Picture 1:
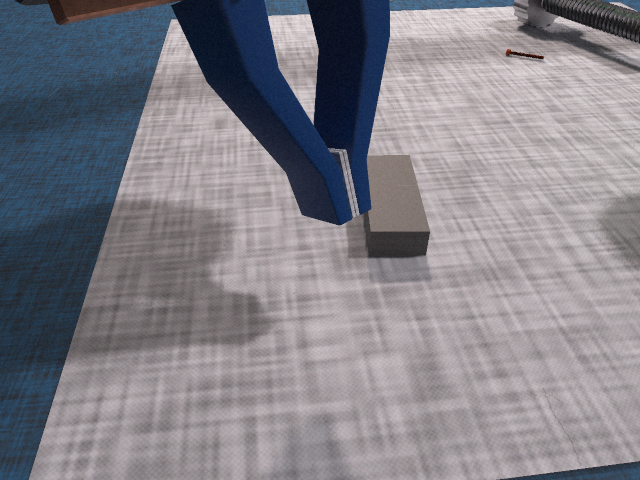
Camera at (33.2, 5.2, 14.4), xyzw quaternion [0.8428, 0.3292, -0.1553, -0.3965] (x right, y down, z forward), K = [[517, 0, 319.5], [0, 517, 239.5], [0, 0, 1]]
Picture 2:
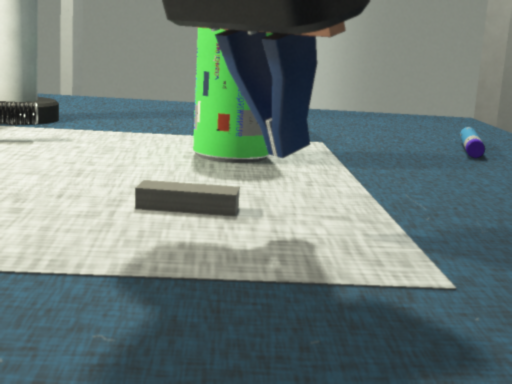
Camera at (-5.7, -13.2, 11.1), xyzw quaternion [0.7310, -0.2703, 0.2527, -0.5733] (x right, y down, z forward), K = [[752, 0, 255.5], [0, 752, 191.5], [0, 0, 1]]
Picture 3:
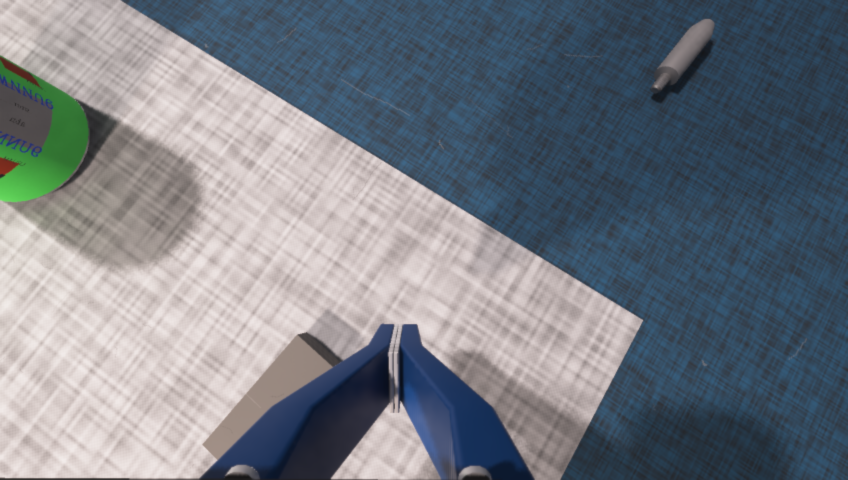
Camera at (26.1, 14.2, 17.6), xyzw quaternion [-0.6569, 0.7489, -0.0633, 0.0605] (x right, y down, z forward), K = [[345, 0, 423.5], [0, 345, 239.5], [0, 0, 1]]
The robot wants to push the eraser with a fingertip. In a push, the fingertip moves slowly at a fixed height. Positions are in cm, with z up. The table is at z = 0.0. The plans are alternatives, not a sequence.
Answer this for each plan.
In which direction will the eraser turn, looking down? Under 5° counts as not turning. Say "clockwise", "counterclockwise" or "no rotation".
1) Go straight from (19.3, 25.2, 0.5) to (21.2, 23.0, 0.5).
no rotation
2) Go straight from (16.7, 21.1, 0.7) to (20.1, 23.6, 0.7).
clockwise
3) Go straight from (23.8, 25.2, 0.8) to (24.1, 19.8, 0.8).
clockwise
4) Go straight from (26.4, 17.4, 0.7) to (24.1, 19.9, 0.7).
no rotation
